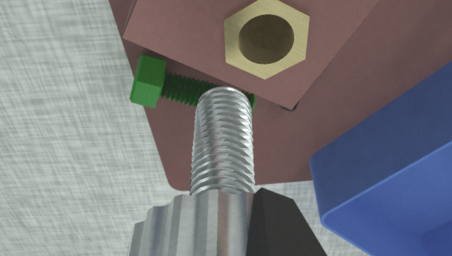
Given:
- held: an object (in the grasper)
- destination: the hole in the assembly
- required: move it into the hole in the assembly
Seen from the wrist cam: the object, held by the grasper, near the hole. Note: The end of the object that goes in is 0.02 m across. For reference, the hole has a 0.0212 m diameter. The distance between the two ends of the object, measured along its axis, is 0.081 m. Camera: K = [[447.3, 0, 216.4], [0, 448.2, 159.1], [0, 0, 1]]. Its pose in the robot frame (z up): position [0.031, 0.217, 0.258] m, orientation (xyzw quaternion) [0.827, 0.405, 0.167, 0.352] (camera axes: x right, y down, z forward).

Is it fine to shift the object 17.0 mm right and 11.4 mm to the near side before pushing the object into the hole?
Not yet. Tilt the object's back end 2° to the far side, pivoting on its tip. Then make that move, and guide it straight in.

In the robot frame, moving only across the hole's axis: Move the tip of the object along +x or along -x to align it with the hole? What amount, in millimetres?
-x, 0.5 mm

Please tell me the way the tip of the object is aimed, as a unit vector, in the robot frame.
[0.03, -0.01, -1.00]

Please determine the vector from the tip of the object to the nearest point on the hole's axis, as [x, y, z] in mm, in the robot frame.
[-0.5, 20.5, 0.0]
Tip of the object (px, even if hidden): (223, 107)
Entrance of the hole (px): (265, 40)
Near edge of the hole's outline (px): (265, 14)
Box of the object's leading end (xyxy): [198, 87, 248, 127]
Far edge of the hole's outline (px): (266, 64)
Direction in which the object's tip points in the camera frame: [0.02, -0.69, 0.72]
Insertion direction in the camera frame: [0.01, -0.72, 0.70]
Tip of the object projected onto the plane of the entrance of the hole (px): (223, 69)
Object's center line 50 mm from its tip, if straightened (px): (223, 220)
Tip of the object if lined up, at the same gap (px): (270, 78)
